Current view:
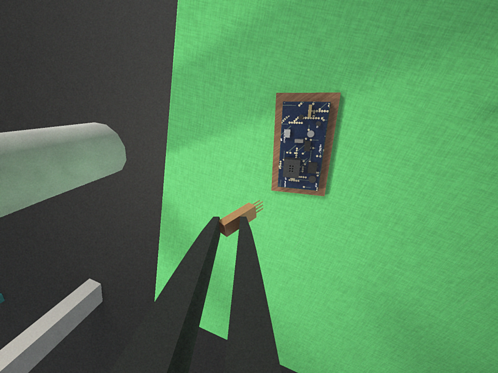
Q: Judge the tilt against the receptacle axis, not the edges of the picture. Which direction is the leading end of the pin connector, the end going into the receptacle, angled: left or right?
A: right

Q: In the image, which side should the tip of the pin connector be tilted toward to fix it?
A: Left

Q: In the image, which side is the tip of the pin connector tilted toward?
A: Right

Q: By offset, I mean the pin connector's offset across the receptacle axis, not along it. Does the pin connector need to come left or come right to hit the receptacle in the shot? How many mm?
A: Right, 11.0 mm

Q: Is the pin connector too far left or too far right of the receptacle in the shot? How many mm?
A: Left, 11.0 mm

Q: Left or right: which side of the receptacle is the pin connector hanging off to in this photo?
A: left

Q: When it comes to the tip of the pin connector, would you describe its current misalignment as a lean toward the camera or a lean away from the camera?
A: Toward

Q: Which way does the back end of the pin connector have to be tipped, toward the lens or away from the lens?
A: Toward the lens
